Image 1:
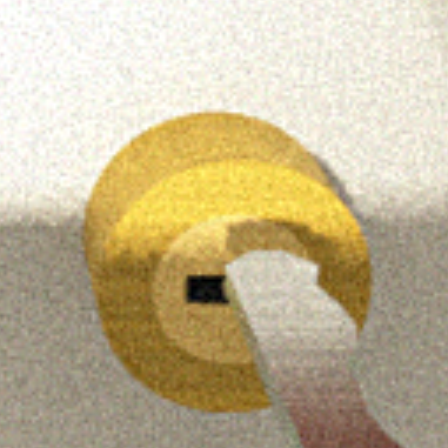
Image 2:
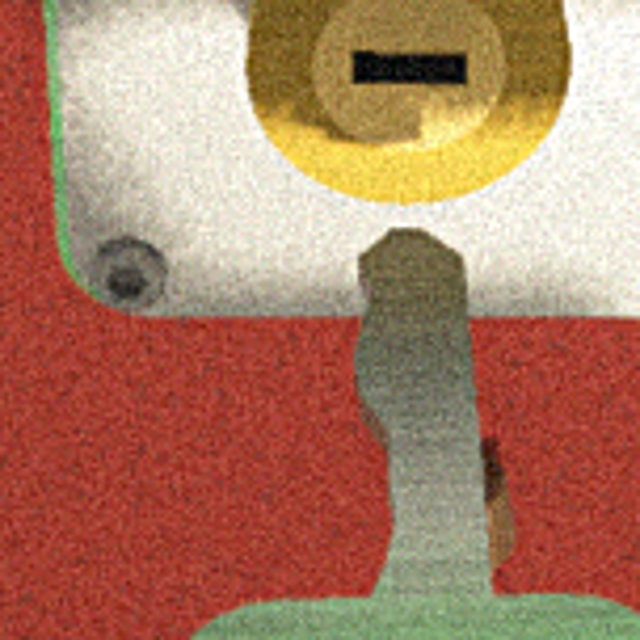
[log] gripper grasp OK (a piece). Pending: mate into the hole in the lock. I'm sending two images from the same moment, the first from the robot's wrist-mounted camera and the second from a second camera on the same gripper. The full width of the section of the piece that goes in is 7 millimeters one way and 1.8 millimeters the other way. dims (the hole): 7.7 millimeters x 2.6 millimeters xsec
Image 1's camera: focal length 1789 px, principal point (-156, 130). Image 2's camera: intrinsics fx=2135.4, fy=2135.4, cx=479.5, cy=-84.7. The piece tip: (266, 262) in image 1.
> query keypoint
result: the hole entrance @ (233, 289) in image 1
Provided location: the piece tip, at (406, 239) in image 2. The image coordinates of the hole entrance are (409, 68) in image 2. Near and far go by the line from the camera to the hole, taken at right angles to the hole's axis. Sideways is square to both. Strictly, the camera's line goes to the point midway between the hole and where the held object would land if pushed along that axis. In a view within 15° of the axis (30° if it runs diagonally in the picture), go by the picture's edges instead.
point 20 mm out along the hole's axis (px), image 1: (280, 400)
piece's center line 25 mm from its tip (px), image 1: (341, 415)
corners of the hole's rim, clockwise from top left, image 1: (186, 274), (283, 275), (281, 305), (184, 303)
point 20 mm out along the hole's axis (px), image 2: (418, 241)
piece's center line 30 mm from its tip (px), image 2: (421, 578)
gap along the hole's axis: 10 mm
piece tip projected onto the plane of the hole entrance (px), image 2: (402, 151)
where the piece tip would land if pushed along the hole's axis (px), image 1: (242, 213)
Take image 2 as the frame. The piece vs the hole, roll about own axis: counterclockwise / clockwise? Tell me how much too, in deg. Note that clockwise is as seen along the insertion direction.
counterclockwise, 1 deg
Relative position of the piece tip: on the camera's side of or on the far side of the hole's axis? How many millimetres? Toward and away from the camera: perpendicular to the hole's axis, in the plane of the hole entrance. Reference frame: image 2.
far side, 7 mm
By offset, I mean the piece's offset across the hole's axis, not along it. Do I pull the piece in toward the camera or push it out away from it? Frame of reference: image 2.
Pull it in toward the camera, 7 mm.
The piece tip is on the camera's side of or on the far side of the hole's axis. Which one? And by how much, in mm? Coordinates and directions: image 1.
camera's side, 6 mm
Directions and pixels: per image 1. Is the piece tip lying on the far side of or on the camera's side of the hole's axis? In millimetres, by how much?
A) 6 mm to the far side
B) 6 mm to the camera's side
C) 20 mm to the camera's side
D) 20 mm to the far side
B
